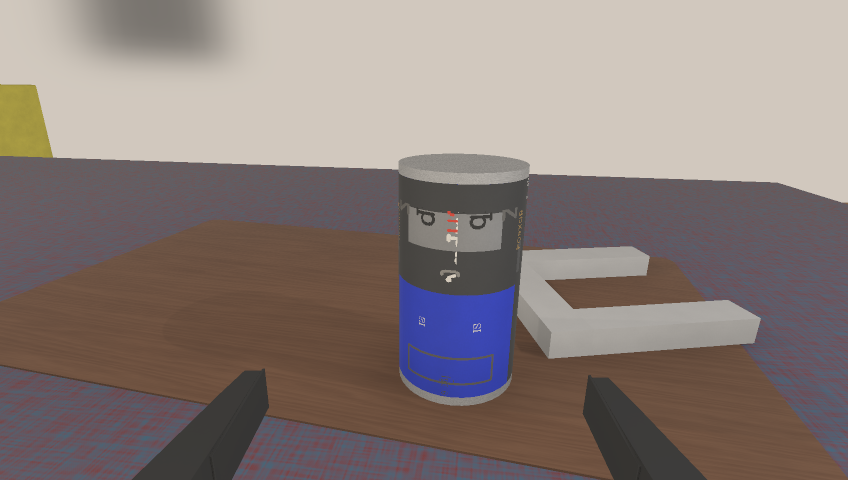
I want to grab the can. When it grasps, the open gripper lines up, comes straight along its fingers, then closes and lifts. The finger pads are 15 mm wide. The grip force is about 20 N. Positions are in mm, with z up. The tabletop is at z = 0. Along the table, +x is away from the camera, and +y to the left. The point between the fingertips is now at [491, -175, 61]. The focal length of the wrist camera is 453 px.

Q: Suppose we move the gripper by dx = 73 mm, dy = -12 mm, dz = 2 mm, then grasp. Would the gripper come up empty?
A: Yes

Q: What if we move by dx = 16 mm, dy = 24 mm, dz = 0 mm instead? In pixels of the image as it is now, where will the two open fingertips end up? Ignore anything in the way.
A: [215, 359] and [504, 365]

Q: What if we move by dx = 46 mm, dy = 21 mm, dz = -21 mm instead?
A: [258, 362] and [497, 367]
